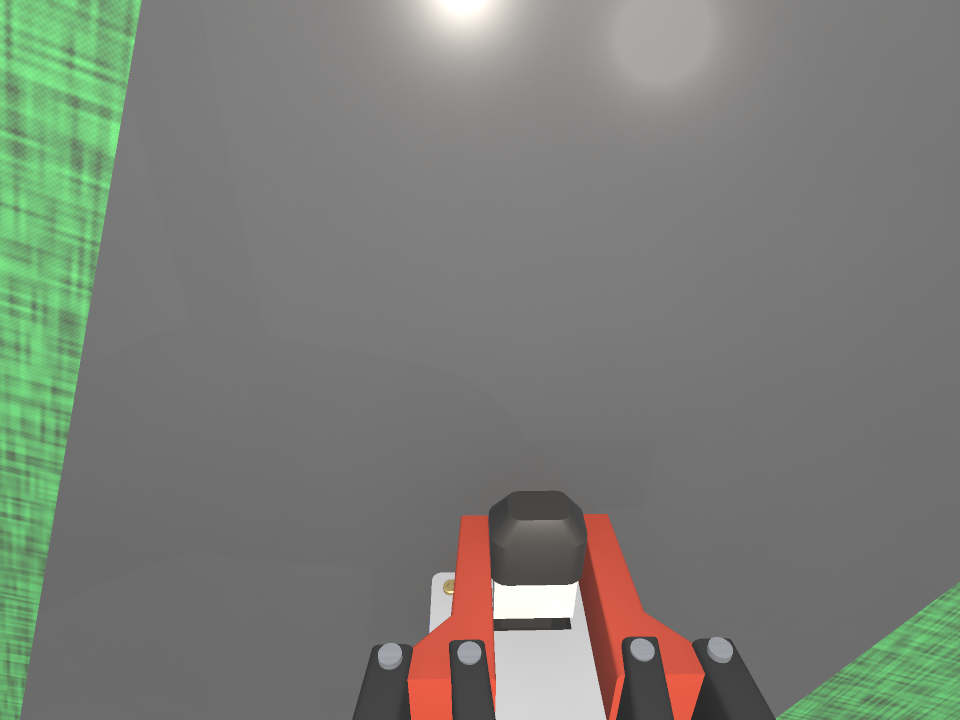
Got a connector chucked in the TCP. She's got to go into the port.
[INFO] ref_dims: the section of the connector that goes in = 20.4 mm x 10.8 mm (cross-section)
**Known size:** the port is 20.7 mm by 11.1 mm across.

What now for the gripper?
It's lined up and straight, so guide it straight in.

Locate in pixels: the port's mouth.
(530, 611)

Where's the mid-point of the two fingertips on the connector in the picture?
(532, 541)

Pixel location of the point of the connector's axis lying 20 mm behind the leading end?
(535, 549)

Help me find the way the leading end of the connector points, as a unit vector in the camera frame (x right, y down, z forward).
[-0.01, 0.84, 0.54]

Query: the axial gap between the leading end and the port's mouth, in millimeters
4.7

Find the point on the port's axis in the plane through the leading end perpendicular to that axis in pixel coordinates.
(531, 600)

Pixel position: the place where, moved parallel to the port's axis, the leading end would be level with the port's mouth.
(530, 611)

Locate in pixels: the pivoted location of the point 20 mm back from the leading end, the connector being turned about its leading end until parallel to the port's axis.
(535, 549)
